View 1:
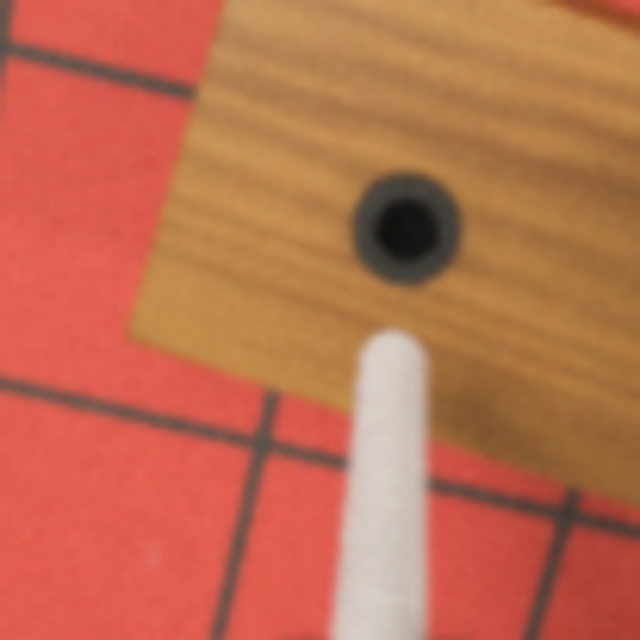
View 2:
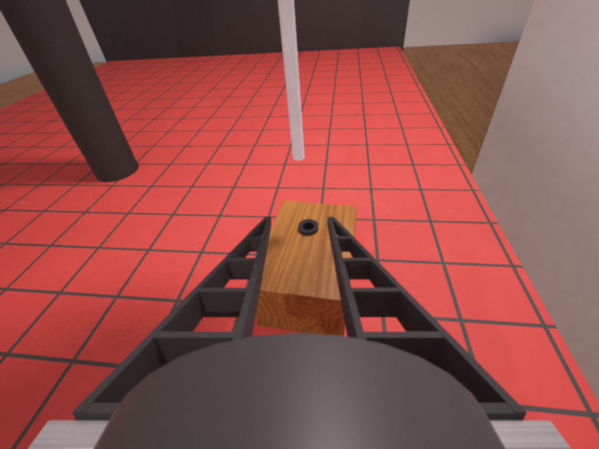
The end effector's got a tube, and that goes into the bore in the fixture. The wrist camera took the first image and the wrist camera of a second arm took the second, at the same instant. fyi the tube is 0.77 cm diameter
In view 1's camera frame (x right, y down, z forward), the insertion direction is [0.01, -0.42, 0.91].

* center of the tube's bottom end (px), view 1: (393, 364)
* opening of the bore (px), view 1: (406, 232)
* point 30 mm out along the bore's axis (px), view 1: (408, 280)
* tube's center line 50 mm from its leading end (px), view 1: (385, 505)
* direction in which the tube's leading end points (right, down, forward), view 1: [0.02, -0.42, 0.91]
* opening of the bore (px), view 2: (308, 225)
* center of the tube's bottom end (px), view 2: (298, 157)
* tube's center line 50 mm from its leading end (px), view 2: (292, 76)
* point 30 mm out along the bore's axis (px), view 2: (306, 194)
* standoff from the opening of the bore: 59.0 mm
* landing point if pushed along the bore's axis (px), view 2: (303, 224)
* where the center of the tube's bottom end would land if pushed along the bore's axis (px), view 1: (392, 253)
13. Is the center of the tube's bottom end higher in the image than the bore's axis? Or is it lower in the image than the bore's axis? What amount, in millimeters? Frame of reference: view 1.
lower, 3.2 mm
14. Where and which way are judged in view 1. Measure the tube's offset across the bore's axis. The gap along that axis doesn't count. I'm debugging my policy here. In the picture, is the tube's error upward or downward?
Downward
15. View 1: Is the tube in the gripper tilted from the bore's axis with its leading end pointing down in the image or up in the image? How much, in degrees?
0°
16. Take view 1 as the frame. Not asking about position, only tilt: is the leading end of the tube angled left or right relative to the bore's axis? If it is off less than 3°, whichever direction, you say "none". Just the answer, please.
none
